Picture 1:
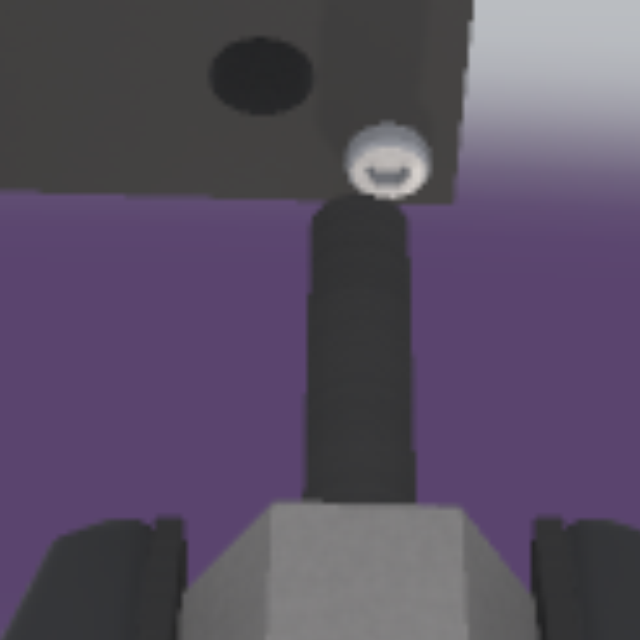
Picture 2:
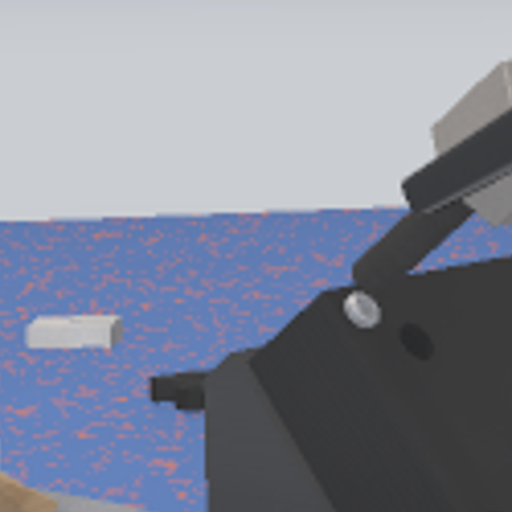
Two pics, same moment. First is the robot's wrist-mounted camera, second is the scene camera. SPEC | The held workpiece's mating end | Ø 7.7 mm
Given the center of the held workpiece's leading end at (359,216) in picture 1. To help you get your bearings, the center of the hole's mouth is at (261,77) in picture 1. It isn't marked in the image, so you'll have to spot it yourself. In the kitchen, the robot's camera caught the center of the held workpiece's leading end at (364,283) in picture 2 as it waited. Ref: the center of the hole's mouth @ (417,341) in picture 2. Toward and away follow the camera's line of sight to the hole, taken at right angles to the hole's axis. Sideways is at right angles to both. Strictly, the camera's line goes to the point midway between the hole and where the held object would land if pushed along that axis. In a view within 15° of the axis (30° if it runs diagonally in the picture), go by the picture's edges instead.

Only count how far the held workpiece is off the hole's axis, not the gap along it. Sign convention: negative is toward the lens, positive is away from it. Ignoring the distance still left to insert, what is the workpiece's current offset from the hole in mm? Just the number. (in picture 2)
-3.8
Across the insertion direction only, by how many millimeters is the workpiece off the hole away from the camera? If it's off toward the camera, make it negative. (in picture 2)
-3.8 mm
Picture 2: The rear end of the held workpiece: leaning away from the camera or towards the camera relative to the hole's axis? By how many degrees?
0 degrees
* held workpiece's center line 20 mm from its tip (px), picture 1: (359,437)
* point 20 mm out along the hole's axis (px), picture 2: (489,277)
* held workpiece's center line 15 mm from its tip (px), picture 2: (418,233)
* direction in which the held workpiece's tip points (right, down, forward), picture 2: [-0.66, 0.57, 0.50]
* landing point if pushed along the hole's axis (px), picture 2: (355,292)
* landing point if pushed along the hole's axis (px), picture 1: (359,189)
